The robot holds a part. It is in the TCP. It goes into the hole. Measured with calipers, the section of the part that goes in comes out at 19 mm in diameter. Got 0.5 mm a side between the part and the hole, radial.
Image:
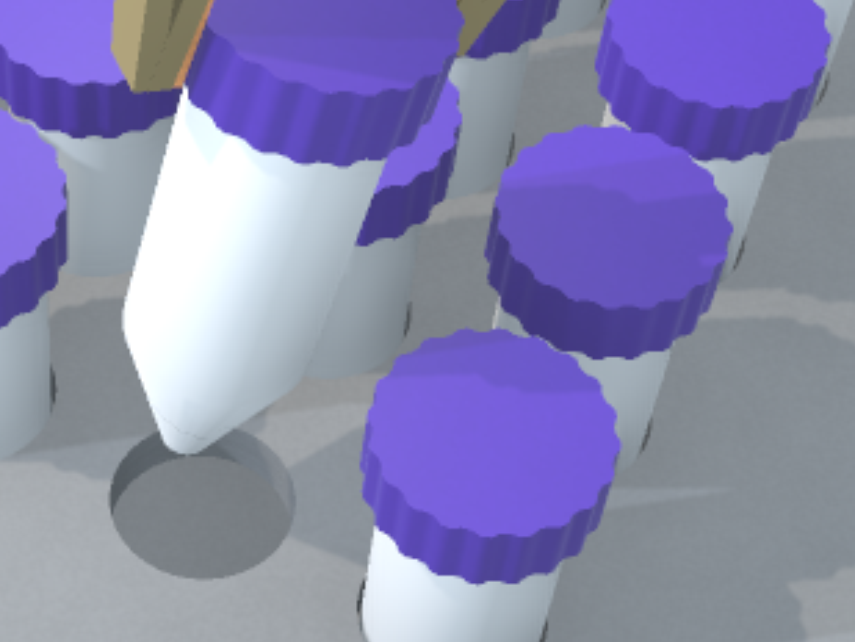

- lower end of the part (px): (184, 436)
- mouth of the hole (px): (202, 499)
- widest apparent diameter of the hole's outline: 186 px
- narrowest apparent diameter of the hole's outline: 156 px
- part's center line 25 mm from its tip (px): (235, 277)
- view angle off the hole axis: 33°
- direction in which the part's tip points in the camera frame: [-0.22, 0.61, 0.77]
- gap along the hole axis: 13.3 mm
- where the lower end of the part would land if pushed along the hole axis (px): (181, 505)
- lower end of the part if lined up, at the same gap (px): (206, 429)

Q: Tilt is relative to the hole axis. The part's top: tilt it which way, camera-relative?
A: Toward the camera.

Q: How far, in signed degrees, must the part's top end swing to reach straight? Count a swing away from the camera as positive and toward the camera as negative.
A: -4°

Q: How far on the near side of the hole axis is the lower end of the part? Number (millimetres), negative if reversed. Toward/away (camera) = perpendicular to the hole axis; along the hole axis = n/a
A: +0.9

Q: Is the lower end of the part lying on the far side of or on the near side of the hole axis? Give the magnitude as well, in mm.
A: near side, 0.9 mm

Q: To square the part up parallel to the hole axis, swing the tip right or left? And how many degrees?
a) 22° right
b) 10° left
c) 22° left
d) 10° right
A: d

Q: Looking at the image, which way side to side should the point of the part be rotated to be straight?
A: Right
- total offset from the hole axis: 2.4 mm
